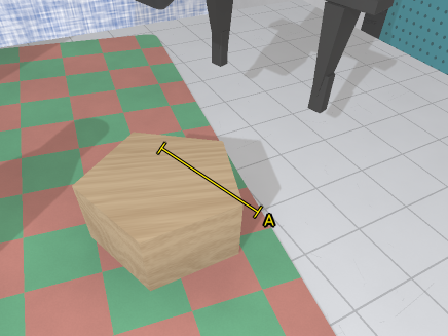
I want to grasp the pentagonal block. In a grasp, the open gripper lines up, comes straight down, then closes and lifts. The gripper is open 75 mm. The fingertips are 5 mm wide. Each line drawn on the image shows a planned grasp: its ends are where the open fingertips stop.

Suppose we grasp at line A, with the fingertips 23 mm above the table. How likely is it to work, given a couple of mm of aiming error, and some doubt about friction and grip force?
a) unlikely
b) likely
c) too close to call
a
